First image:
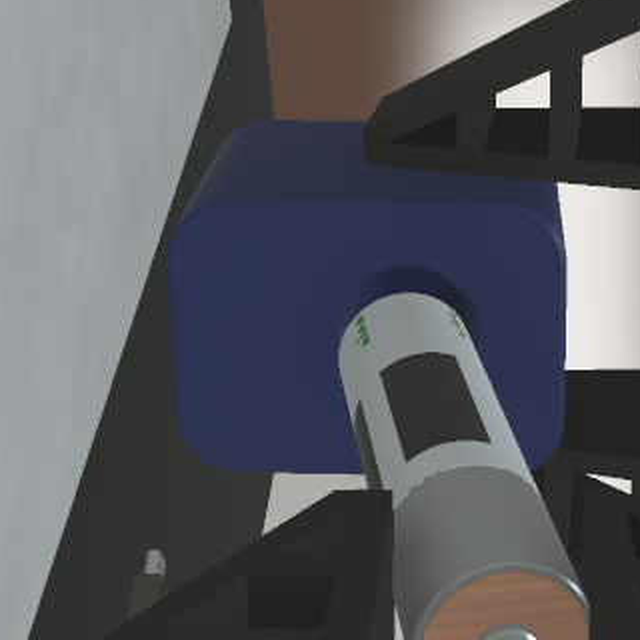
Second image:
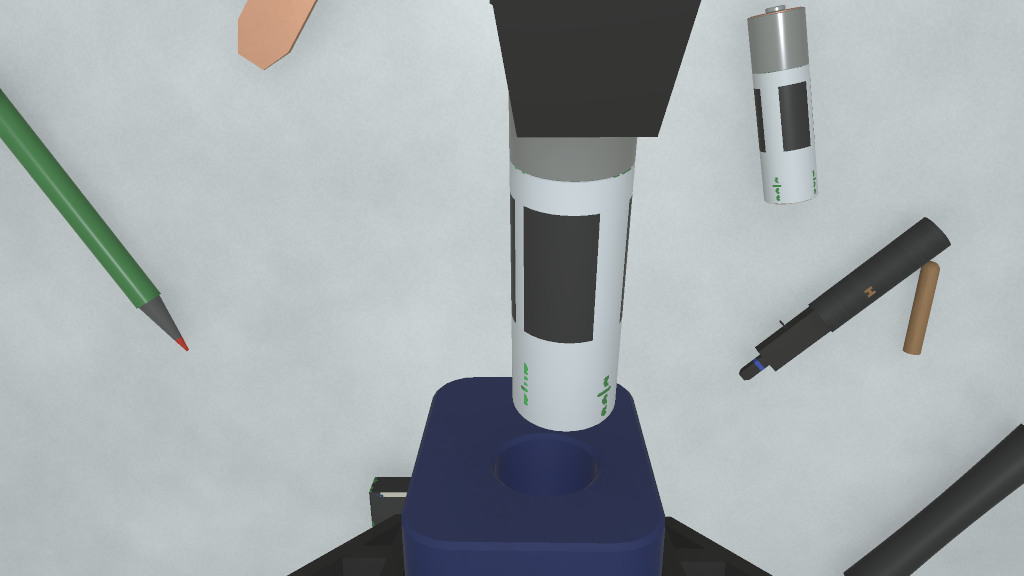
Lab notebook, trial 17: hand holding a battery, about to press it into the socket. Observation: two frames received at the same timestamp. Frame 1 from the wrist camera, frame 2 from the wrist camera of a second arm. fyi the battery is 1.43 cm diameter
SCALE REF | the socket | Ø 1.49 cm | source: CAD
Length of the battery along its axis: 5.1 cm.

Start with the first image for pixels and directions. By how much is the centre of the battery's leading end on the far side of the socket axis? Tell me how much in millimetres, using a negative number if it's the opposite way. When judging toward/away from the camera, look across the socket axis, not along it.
-2.4
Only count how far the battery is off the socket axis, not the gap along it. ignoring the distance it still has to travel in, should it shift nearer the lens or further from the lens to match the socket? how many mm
further from the lens, 2.4 mm
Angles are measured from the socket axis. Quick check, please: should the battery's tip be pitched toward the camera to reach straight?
Yes
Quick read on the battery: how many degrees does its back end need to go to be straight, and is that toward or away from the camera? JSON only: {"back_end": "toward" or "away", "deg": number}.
{"back_end": "away", "deg": 2}
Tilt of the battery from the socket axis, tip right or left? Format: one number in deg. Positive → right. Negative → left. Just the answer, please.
-12
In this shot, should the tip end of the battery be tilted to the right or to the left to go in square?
It should be tilted to the right.
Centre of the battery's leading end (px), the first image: (404, 352)
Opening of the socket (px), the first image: (408, 330)
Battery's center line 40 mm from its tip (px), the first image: (477, 570)
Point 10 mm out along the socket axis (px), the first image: (403, 370)
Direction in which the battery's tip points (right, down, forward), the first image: [-0.16, -0.25, 0.95]
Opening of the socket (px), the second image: (545, 462)
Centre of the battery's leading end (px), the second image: (563, 398)
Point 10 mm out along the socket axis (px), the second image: (546, 401)
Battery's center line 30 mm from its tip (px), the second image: (570, 202)
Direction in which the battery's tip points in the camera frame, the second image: [0.01, 0.85, 0.53]
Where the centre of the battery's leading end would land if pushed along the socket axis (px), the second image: (562, 462)
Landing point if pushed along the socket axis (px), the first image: (409, 311)
